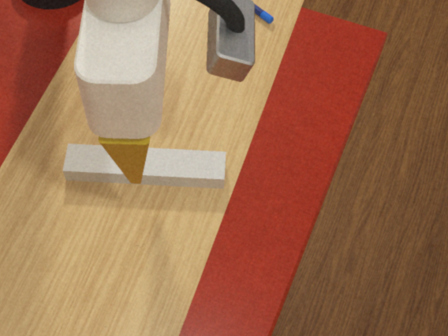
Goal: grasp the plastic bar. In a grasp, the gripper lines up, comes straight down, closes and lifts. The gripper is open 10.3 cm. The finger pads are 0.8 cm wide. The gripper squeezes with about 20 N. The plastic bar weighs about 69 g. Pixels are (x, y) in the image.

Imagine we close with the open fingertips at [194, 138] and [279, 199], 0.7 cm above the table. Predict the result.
A finger catches its edge, and pushes it aside.
